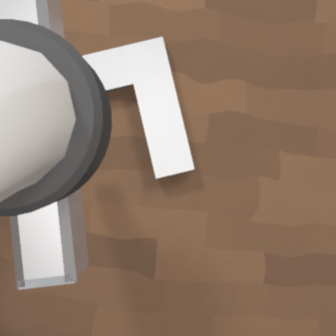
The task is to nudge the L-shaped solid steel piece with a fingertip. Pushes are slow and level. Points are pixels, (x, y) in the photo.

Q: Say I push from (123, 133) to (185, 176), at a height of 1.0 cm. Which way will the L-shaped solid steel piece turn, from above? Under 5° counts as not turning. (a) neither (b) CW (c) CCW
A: c

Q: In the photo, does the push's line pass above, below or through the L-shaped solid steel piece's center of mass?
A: Below it

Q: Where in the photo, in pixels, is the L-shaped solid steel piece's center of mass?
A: (144, 97)
